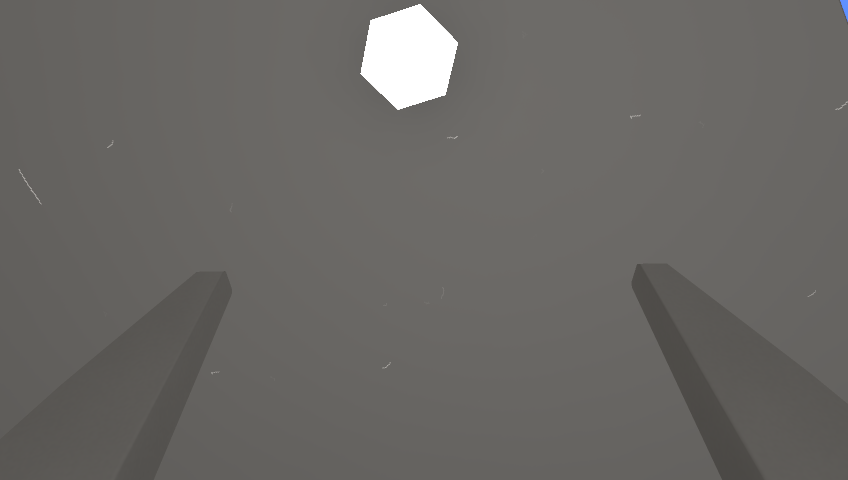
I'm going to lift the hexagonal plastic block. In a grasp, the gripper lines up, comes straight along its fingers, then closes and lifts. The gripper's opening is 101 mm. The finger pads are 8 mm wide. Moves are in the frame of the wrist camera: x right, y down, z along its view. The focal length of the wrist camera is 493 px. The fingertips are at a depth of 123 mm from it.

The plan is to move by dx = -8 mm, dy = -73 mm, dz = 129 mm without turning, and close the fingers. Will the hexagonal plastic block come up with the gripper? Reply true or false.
false
